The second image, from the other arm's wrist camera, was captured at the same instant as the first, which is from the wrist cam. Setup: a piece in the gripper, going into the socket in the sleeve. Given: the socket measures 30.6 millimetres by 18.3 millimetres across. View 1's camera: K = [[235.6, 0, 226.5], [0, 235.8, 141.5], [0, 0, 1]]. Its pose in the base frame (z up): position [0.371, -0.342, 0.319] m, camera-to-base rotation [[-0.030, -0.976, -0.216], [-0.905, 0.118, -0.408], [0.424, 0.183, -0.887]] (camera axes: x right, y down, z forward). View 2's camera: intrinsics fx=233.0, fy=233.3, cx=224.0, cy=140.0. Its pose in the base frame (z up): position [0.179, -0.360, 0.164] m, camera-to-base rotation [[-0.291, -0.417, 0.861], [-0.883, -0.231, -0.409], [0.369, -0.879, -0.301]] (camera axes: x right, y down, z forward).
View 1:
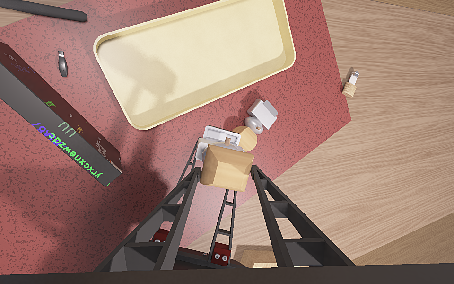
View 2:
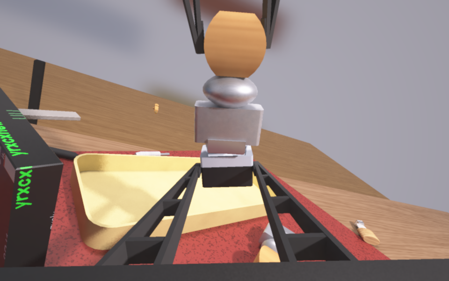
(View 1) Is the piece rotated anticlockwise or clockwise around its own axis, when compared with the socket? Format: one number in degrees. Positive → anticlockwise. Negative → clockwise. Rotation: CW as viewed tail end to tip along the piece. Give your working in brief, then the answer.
Across its tip, its midline runs from [204, 145] to [232, 151]
Matched to the socket, that would run from [204, 144] to [232, 151]
So it's rolled about 2° anticlockwise
So: 2
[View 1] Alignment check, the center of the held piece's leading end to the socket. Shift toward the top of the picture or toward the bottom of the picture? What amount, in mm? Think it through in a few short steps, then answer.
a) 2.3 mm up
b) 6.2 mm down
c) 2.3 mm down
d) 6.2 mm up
Tip at [218, 148], socket at [220, 141]
Gap along the axis ≈ 4.0 mm
Pushed straight in, it lands at [218, 147]
Its miss has a component of 6.2 px toward the bottom of the picture
Scale that way ≈ 1.0 px/mm
Offset = 6.2 / 1.0 = 6.2 mm
So: d
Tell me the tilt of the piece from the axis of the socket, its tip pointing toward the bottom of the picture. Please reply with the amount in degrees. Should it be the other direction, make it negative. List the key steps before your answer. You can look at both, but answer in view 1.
Tip at [218, 148]
50 mm back along its center line: [224, 162]
If it were straight, that would be at [218, 157]
The difference has a component of 4.8 px toward the bottom of the picture
At about 1.28 px/mm, that's 4.8 / 1.28 = 3.8 mm
Its tail end leans asin(3.8 / 50) = 4° that way, so its tip points toward the top of the picture
So: -4
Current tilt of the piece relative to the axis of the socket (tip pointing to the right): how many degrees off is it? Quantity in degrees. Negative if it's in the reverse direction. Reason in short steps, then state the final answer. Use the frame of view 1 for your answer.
Tip at [218, 148]
50 mm back along its center line: [224, 162]
If it were straight, that would be at [218, 157]
The difference has a component of 5.9 px to the right
At about 1.29 px/mm, that's 5.9 / 1.29 = 4.6 mm
Its tail end leans asin(4.6 / 50) = 5° that way, so its tip points to the left
So: -5
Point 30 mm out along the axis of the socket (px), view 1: [220, 145]
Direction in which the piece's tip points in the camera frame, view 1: [-0.12, -0.18, 0.98]
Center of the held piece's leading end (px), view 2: [225, 148]
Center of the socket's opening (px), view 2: [226, 150]
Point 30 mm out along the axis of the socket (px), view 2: [224, 109]
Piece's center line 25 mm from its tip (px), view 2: [228, 113]
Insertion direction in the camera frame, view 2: [0.04, 0.94, 0.34]
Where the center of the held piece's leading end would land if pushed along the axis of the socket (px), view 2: [225, 153]
